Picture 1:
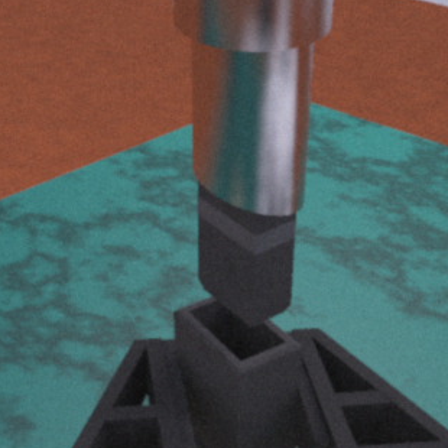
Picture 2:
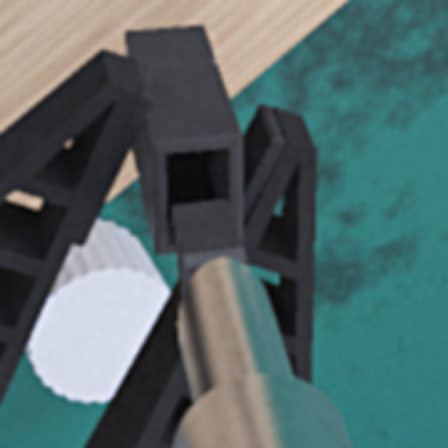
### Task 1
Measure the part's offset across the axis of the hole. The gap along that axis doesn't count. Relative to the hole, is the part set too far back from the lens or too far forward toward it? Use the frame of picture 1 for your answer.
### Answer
Too far forward toward the lens, 2 mm.
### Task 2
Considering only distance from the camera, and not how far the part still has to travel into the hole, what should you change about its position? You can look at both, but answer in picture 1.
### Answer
Move it farther from the camera
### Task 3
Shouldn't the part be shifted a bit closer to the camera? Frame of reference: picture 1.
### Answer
No
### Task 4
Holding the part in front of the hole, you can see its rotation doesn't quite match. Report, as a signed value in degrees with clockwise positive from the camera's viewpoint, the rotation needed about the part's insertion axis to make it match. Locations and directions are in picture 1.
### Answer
+3.3 degrees
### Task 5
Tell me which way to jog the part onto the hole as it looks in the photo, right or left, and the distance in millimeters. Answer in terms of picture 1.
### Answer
Left, 1 millimeter
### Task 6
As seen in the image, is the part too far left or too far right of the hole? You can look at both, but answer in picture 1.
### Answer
Too far right
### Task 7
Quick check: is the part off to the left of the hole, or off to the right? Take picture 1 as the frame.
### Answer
It's off to the right.
